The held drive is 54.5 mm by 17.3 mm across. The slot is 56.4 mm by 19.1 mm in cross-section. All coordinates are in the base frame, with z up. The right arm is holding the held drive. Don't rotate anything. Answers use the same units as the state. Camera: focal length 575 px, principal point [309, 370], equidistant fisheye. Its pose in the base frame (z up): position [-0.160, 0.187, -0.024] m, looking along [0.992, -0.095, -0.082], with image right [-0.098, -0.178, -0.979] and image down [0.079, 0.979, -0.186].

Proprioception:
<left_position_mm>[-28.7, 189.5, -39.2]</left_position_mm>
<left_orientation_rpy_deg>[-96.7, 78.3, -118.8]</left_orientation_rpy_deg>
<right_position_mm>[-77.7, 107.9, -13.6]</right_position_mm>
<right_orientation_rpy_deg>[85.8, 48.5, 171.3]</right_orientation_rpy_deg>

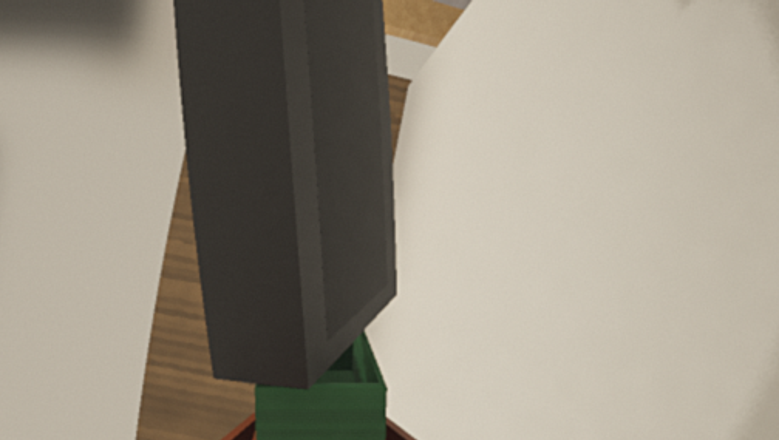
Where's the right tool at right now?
[-77.7, 107.9, -13.6]
